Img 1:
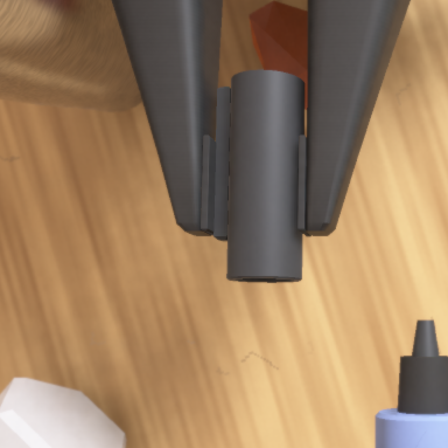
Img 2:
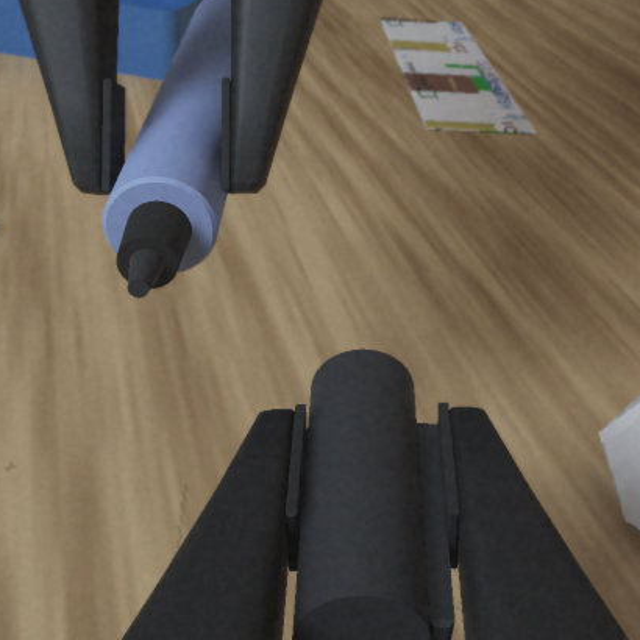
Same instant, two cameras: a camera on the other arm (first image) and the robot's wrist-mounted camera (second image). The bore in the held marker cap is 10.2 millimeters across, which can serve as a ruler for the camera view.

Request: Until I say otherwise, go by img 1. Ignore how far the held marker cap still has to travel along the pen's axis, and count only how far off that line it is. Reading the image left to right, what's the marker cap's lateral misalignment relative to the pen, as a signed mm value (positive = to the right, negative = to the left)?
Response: -26.9 mm
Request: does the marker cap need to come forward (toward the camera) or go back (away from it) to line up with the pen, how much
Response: forward, 13.7 mm
